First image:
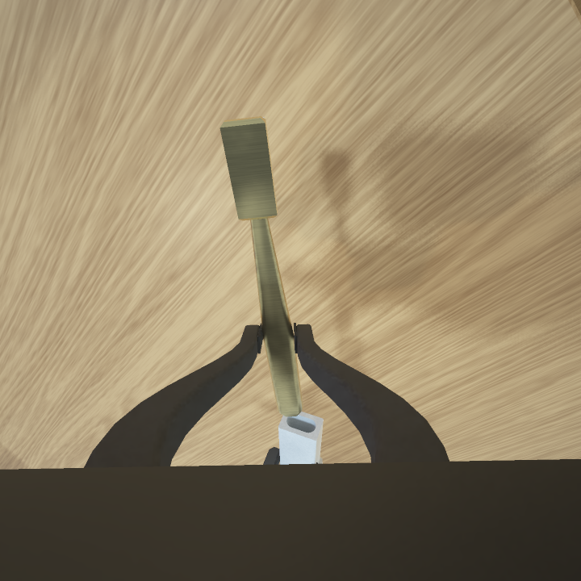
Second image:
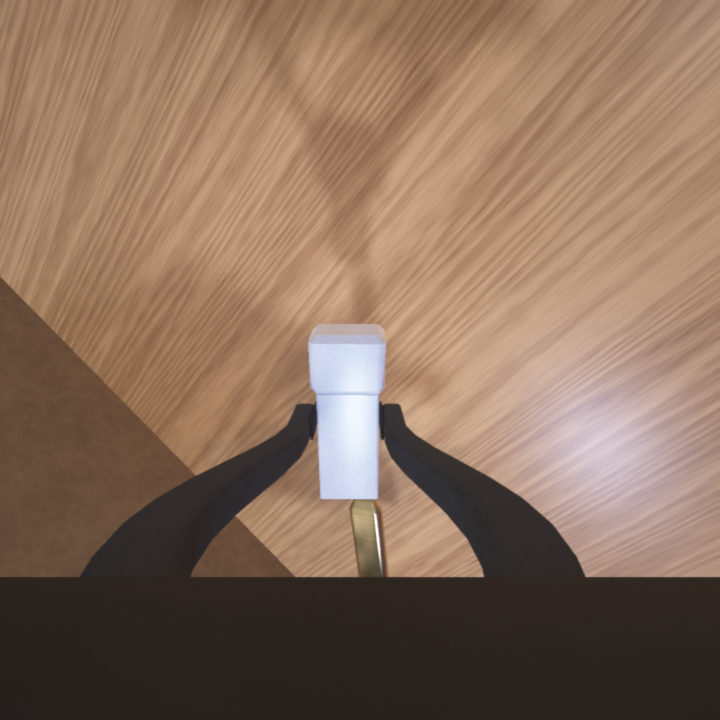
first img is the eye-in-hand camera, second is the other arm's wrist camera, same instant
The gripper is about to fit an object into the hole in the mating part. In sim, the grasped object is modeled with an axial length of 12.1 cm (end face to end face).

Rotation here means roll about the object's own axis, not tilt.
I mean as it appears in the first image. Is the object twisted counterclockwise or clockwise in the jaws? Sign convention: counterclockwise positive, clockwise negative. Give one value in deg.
0
